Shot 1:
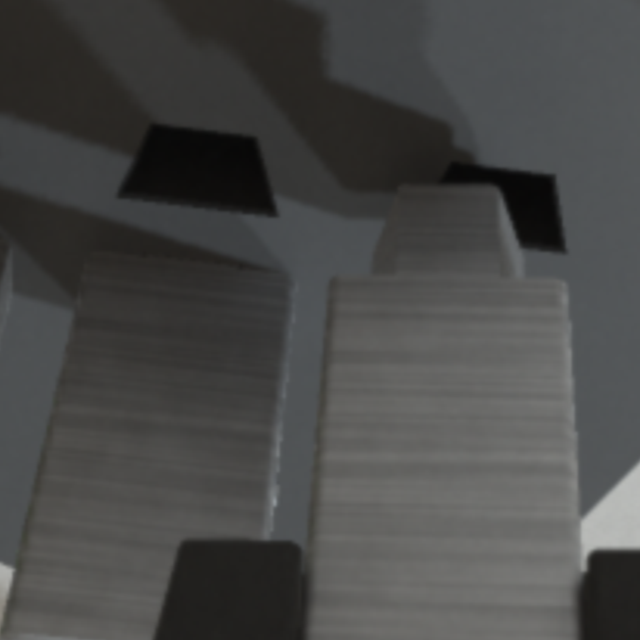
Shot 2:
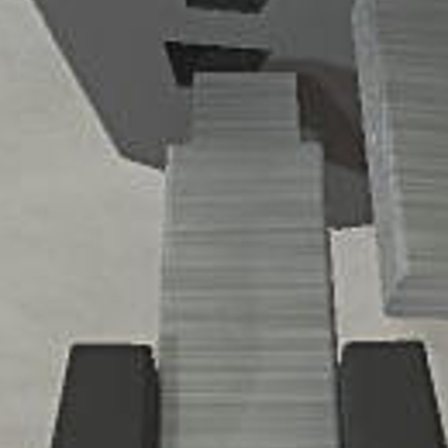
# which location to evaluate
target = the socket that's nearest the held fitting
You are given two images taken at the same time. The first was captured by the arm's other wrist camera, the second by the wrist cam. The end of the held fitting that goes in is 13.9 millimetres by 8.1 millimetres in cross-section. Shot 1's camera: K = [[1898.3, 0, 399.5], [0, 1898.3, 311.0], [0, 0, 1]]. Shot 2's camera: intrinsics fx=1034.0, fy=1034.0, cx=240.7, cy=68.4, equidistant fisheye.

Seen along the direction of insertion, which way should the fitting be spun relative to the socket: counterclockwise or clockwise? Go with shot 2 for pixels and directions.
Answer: It should be spun clockwise.

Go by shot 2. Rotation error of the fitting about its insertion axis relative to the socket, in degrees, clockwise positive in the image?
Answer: -7.9

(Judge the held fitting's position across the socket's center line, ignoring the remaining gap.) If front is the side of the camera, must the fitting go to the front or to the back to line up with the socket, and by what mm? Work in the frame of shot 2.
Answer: To the front, 1 mm.

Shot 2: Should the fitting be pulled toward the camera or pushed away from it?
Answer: pulled

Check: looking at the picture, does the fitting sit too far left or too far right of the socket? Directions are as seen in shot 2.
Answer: Too far right
